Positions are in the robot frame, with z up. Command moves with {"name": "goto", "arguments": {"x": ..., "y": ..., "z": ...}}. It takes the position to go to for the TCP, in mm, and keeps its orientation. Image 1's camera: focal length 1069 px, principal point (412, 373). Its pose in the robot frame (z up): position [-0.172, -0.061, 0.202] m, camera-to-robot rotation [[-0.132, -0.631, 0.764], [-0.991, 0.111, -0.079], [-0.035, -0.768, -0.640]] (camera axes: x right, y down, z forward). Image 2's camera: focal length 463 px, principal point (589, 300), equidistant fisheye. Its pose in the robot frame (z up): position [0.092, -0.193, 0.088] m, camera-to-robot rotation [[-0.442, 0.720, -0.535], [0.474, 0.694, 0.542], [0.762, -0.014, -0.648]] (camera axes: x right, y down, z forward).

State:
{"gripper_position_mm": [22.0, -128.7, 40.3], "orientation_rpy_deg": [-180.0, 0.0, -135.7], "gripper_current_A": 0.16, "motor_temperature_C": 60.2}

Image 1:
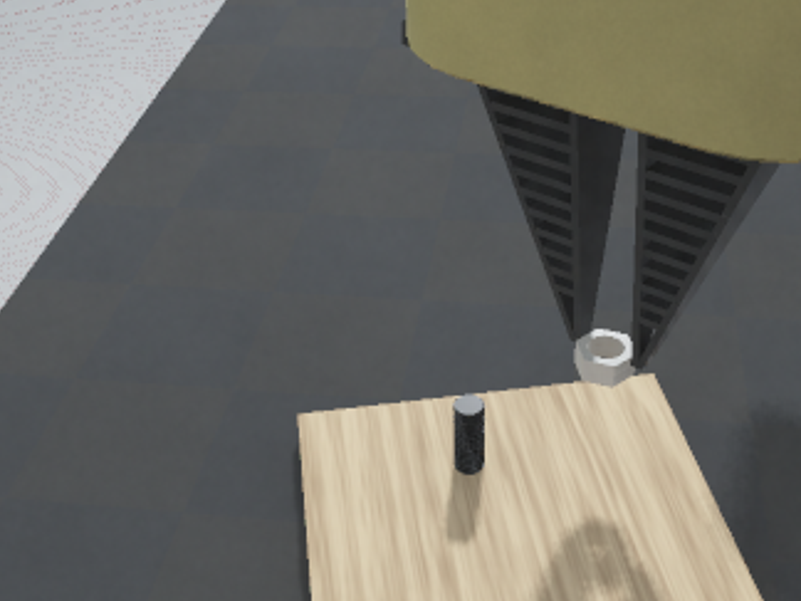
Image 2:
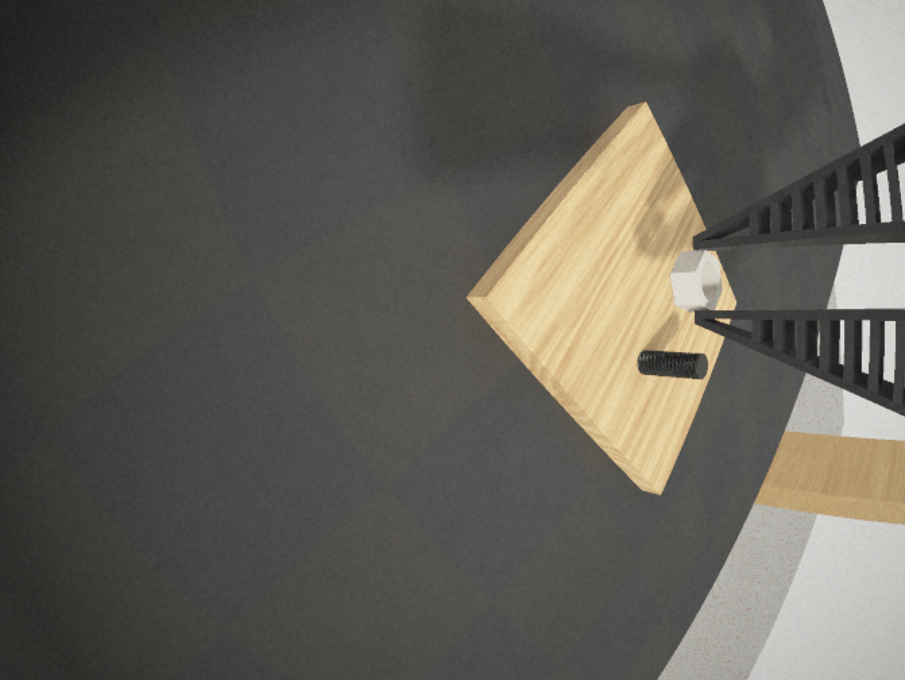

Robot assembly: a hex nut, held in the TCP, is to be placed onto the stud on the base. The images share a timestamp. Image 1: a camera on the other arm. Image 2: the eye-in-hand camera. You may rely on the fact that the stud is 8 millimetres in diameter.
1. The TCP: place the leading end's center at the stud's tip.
{"name": "goto", "arguments": {"x": 22.4, "y": -95.6, "z": 33.6}}
